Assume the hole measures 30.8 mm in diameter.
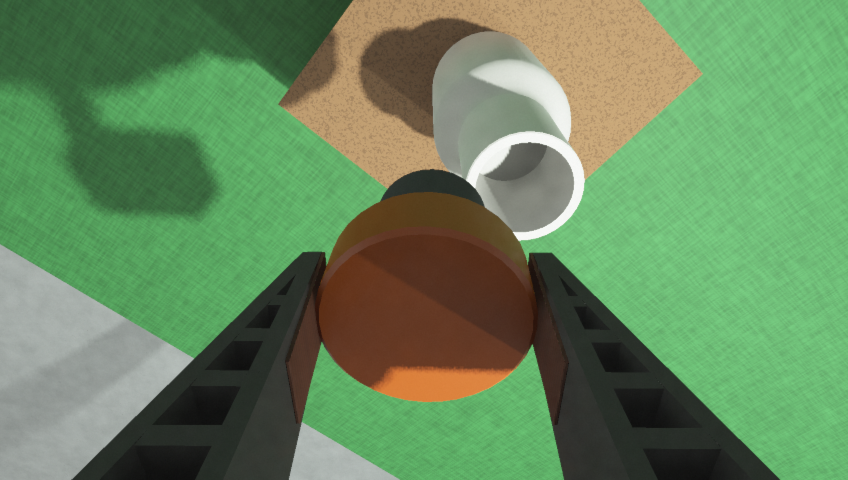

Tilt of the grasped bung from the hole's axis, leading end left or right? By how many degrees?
right, 2°
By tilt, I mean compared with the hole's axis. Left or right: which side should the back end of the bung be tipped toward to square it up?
Right
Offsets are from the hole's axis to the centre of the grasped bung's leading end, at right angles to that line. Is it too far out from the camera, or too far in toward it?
Too far in toward the camera, 11 mm.
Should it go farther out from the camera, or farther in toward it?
Farther out from the camera, 11 mm.
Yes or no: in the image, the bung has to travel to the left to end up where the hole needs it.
No
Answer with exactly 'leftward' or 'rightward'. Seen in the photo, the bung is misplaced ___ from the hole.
leftward
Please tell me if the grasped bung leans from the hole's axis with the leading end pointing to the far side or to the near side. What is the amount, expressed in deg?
0°
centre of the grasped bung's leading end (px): [431, 219]
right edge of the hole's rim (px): [574, 179]
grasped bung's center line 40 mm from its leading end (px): [425, 317]
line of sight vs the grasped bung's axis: 28°
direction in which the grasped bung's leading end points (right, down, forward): [0.04, -0.52, 0.85]
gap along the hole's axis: 2.9 cm
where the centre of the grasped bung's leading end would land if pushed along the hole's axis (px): [431, 175]
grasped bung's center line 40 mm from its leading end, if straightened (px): [432, 316]
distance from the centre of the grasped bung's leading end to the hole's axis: 3.0 cm
